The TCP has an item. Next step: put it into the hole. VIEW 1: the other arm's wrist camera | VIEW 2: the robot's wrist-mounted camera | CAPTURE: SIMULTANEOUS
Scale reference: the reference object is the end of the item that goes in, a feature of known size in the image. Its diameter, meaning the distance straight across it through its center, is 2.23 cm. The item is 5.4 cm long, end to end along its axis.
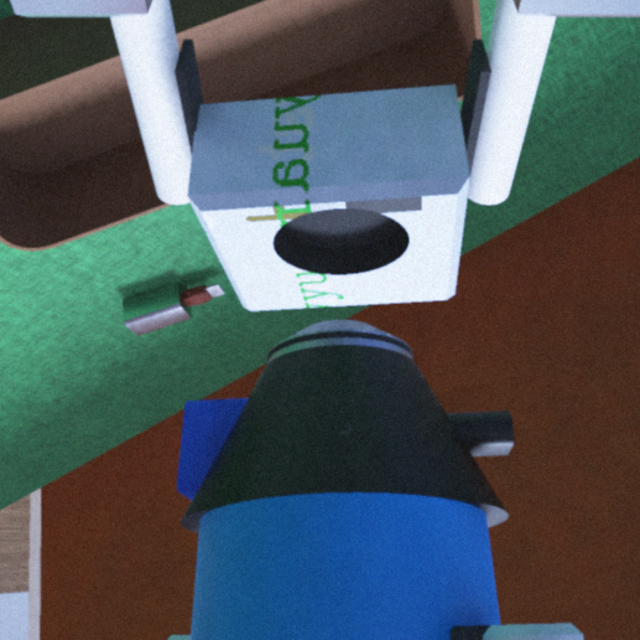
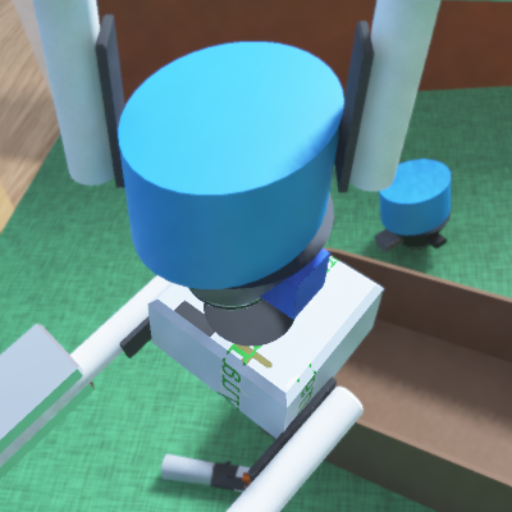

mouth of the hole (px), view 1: (341, 244)
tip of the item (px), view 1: (339, 334)
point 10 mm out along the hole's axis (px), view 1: (342, 294)
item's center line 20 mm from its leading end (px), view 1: (343, 469)
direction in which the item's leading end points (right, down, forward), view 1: [-0.02, -0.84, 0.55]
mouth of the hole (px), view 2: (250, 305)
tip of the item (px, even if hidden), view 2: (230, 279)
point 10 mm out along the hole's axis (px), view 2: (251, 283)
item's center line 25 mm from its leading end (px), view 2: (232, 211)
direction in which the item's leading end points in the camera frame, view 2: [-0.03, 0.70, 0.72]
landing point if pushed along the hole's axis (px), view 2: (229, 326)
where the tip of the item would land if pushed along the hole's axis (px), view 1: (336, 219)
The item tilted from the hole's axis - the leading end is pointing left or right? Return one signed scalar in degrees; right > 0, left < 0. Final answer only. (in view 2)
0
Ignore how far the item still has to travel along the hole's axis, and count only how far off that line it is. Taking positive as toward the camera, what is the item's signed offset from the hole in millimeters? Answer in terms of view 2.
+7.2 mm
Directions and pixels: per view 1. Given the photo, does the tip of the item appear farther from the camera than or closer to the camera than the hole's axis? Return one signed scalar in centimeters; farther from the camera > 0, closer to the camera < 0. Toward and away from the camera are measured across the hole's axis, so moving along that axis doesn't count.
-0.89
